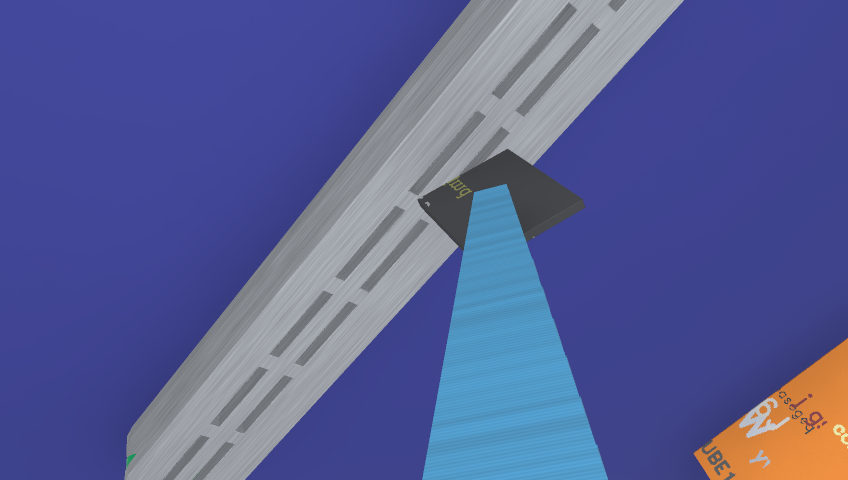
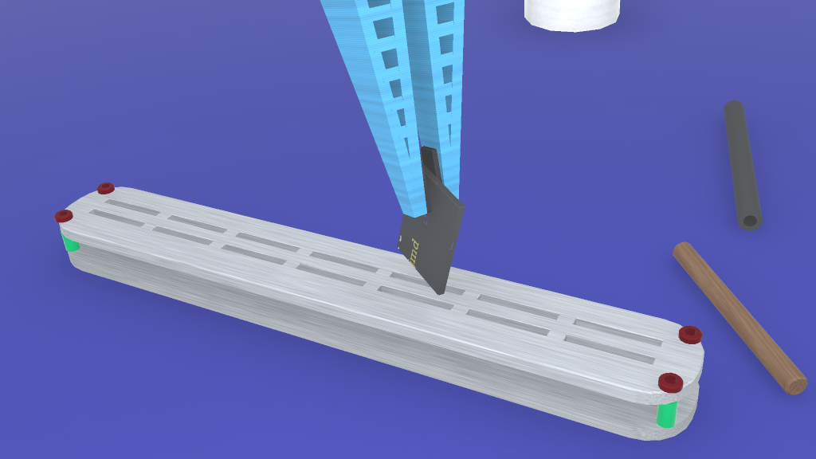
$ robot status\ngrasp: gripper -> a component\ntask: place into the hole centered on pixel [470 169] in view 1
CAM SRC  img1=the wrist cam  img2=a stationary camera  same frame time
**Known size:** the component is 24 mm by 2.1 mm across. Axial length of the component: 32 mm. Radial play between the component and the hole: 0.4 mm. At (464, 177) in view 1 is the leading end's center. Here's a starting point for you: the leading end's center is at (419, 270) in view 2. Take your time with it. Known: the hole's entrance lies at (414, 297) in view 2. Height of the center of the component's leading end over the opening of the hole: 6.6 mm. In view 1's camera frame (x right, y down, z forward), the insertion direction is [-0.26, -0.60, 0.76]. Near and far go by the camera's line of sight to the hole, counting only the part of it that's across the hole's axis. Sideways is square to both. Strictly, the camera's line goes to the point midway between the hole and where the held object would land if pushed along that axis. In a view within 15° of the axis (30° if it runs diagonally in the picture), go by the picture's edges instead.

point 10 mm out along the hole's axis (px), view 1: (484, 192)
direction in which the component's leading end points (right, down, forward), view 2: [-0.16, 0.79, 0.59]
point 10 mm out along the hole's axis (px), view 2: (413, 269)
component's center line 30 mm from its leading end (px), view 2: (437, 188)
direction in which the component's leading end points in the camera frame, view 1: [-0.36, -0.41, 0.84]
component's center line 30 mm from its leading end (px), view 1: (527, 230)

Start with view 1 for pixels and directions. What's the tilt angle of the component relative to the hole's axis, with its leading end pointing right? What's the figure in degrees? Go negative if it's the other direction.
-11

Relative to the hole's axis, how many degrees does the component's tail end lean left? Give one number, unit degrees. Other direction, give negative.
-11
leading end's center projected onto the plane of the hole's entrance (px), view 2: (420, 288)

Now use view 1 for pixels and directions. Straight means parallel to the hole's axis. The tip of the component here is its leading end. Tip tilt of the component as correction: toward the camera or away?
As correction, the tip should be tilted 7° toward the camera.

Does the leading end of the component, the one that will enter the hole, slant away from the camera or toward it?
away
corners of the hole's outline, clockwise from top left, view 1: (501, 127), (509, 133), (442, 209), (433, 204)

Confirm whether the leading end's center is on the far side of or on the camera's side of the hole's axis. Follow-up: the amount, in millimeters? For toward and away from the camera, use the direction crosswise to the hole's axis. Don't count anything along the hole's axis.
camera's side, 4 mm

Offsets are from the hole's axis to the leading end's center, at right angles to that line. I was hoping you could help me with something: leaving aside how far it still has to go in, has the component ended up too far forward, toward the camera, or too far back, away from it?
forward

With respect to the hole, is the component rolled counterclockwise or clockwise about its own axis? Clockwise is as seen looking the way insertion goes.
clockwise

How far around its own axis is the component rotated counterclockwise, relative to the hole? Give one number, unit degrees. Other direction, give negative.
-31
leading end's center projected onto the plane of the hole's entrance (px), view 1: (455, 162)

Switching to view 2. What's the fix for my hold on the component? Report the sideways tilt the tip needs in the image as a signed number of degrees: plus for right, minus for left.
12°

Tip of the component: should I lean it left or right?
Right.

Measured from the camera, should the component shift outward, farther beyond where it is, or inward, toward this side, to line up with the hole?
Inward
